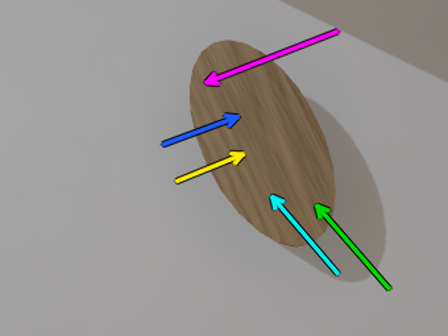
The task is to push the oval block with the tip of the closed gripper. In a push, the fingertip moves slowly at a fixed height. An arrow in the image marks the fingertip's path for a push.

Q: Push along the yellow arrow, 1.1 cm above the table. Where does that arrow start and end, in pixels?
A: From [177, 181] to [242, 154]

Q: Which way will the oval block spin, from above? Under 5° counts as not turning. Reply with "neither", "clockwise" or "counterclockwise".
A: neither
